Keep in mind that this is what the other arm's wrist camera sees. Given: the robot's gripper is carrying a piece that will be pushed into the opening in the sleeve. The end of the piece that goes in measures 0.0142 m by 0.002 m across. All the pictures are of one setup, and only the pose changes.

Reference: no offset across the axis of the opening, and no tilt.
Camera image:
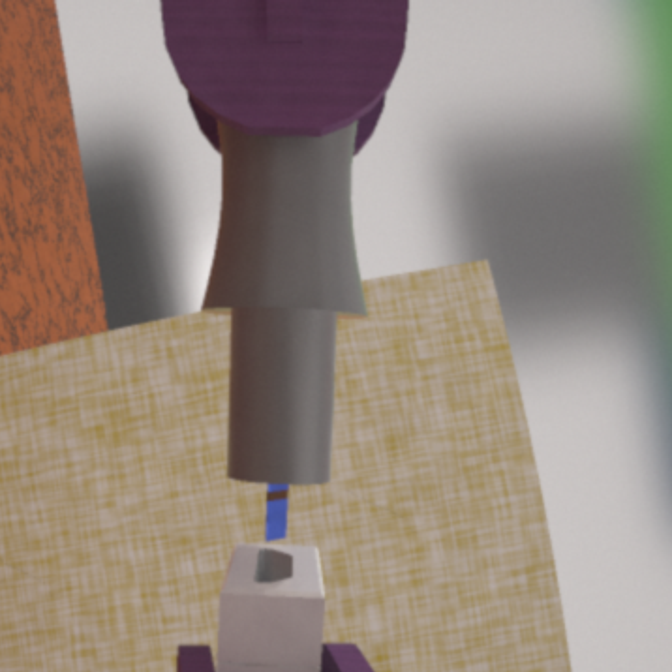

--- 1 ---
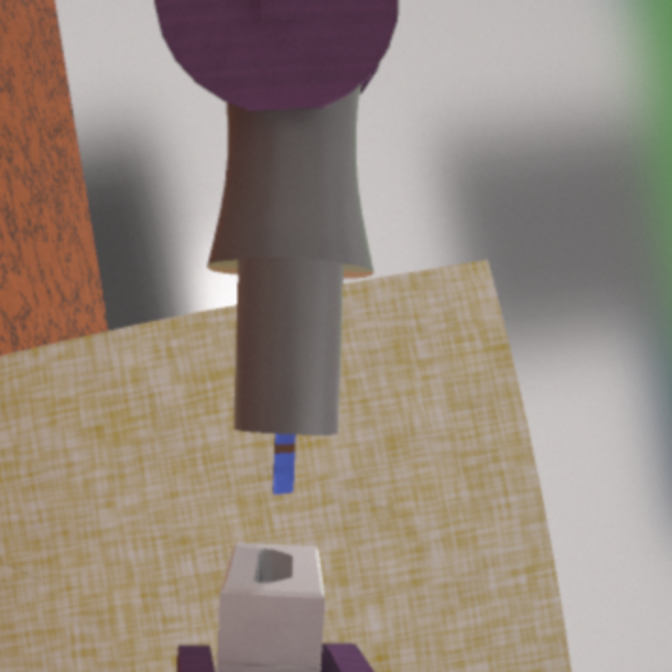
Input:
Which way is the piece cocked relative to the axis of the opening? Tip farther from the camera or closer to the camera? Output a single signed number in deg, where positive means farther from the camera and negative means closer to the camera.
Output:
0
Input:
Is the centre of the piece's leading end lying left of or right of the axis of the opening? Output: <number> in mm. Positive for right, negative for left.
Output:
0.5
